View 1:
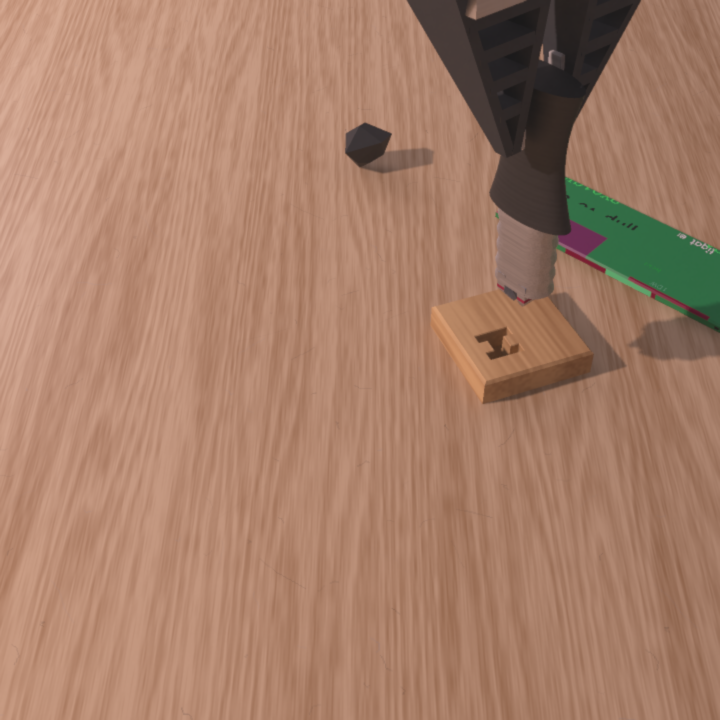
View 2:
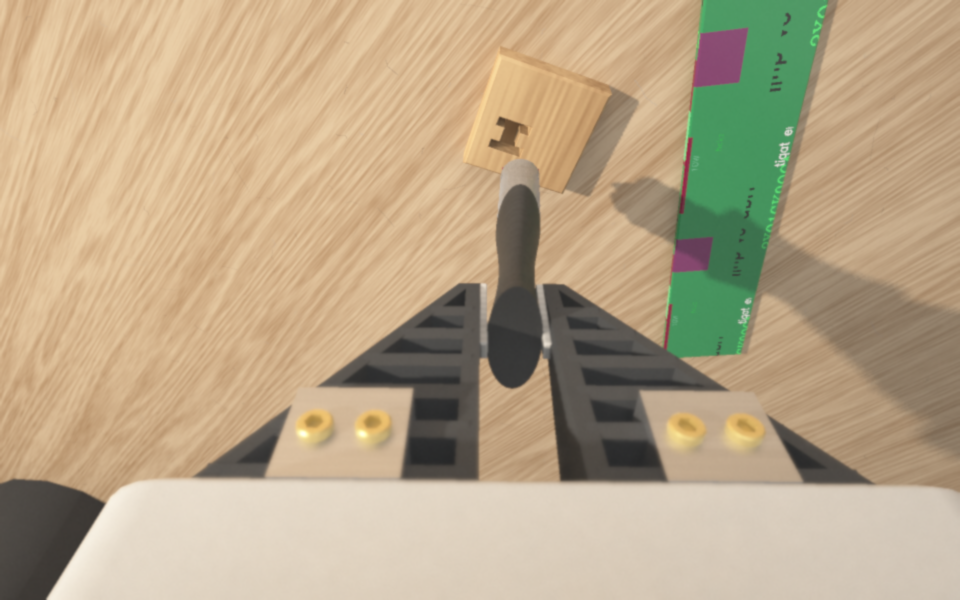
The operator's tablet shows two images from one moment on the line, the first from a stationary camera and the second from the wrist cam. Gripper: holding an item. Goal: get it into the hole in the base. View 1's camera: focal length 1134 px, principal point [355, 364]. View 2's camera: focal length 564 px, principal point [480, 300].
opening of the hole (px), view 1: [499, 343]
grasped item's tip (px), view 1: [522, 299]
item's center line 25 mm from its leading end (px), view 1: [528, 228]
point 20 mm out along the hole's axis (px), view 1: [505, 291]
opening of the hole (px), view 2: [509, 137]
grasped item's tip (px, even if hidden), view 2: [519, 177]
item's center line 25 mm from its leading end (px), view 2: [518, 221]
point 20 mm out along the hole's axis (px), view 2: [509, 167]
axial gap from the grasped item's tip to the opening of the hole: 18 mm
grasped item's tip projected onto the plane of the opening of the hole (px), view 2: [519, 149]
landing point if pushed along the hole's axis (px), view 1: [516, 345]
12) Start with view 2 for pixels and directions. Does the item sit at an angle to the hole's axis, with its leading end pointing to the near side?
no
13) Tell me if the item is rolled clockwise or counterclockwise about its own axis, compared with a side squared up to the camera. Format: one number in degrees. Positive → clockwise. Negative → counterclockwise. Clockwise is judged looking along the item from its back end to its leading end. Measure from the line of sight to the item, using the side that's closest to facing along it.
1
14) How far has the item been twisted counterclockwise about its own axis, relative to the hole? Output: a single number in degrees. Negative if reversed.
18
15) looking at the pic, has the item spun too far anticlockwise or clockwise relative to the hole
anticlockwise
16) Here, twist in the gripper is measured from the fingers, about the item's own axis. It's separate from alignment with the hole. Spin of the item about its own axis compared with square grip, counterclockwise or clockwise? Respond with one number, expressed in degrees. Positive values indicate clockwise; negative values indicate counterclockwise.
0
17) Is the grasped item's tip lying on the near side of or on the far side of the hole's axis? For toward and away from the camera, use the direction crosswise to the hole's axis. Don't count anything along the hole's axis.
far side
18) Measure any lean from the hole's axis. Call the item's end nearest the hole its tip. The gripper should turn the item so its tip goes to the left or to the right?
So the tip goes to the left.
